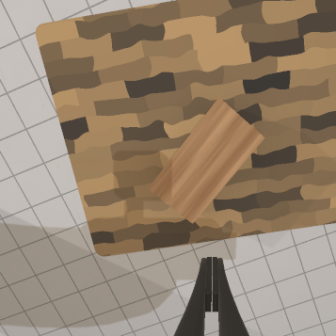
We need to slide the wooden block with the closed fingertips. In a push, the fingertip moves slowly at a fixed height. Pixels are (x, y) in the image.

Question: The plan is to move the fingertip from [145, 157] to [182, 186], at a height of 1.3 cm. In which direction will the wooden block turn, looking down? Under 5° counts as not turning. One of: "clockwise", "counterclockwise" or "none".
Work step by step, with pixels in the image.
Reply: In the image, it goes mostly right.
The center of mass is at [205, 161].
The push's line passes below the center of mass.
Pushing right, below the center of mass, turns it counterclockwise.
Answer: counterclockwise
